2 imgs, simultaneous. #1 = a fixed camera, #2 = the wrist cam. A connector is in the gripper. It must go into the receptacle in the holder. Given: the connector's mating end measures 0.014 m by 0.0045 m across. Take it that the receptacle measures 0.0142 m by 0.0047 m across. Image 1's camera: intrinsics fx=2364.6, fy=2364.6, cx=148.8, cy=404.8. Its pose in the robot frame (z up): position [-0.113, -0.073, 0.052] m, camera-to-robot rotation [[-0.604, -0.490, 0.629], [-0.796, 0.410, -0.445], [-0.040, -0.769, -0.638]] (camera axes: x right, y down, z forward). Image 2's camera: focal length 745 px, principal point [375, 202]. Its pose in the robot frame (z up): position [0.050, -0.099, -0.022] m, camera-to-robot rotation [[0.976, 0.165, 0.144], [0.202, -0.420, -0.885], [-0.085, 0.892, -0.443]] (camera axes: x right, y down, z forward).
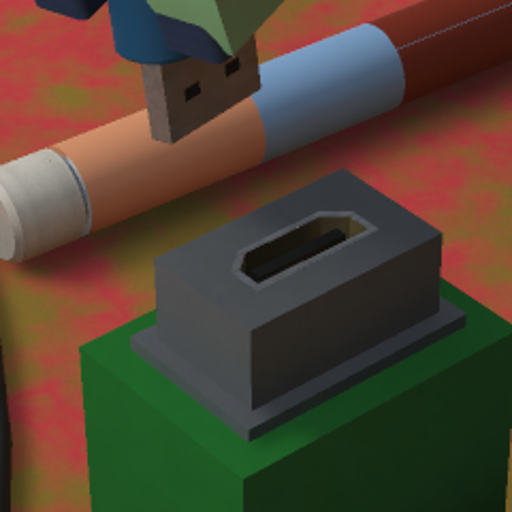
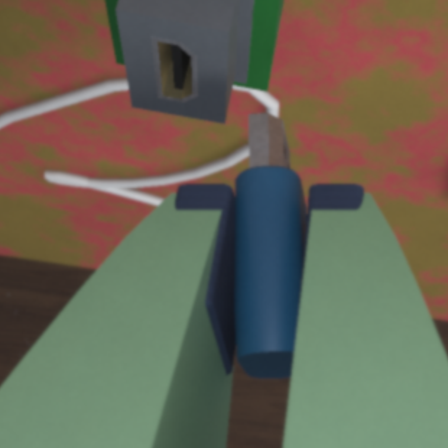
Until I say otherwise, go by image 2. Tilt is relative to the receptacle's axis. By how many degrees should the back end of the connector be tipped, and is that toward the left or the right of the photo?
9.3°, toward the left.

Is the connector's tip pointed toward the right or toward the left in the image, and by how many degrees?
Toward the left, 9.3°

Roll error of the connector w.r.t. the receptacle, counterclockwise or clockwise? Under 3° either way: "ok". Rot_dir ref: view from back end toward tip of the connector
Counterclockwise

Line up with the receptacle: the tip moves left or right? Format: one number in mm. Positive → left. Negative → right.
15.5

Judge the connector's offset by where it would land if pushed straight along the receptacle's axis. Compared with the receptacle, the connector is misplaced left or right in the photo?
Right
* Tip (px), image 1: [200, 113]
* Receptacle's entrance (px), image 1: [298, 245]
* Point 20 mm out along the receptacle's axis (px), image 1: [298, 72]
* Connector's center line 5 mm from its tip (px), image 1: [194, 68]
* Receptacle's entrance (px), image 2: [176, 72]
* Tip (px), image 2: [271, 136]
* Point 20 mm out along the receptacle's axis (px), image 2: [146, 190]
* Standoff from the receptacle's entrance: 7.9 mm
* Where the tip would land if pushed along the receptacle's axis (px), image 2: [278, 92]
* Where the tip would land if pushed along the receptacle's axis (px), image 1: [202, 178]

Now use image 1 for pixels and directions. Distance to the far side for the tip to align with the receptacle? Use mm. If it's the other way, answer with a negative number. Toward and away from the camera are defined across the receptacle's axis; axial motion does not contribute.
-12.2

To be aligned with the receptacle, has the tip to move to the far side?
No
